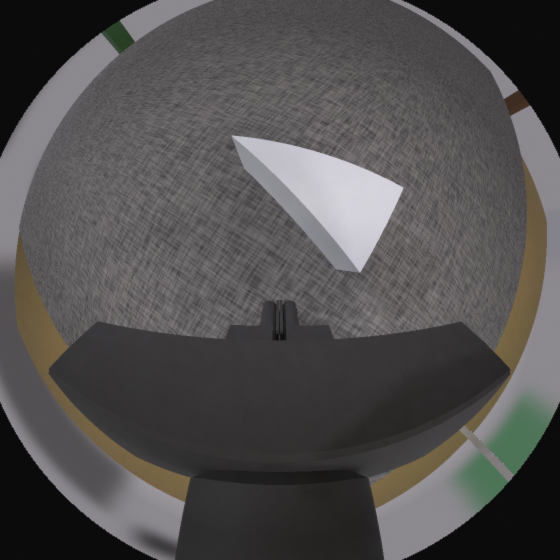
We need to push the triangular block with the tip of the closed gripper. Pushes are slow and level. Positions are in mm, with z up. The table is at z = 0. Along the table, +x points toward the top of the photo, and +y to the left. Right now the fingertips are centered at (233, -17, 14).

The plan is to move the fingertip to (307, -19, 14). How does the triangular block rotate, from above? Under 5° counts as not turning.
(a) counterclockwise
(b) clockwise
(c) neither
b

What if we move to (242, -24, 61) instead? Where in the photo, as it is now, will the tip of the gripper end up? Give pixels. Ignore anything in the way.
(299, 319)

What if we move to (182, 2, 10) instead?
(251, 378)
